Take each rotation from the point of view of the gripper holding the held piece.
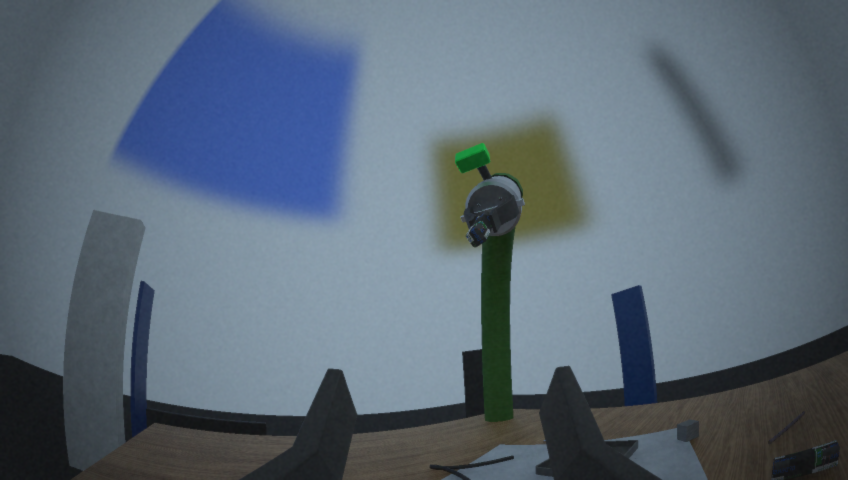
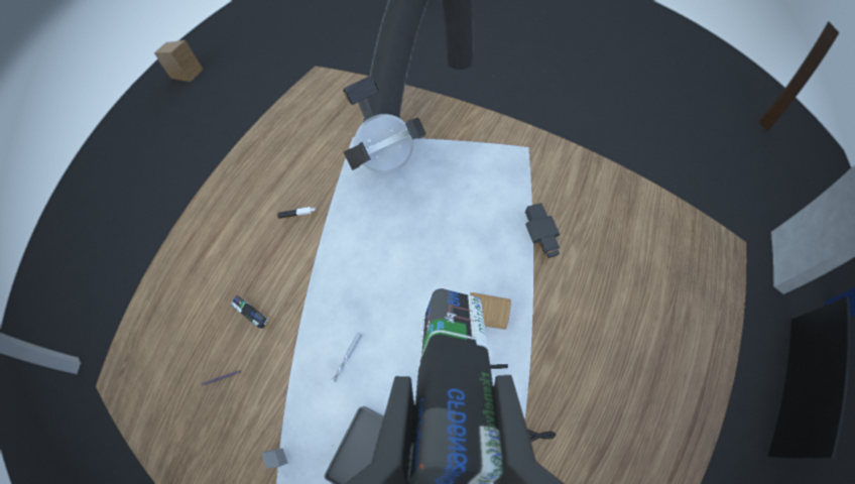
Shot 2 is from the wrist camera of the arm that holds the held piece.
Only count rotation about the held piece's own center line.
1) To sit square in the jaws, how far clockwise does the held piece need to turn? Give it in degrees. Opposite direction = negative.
-18
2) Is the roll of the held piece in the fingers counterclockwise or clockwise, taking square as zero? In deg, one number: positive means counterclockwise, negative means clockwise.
-18
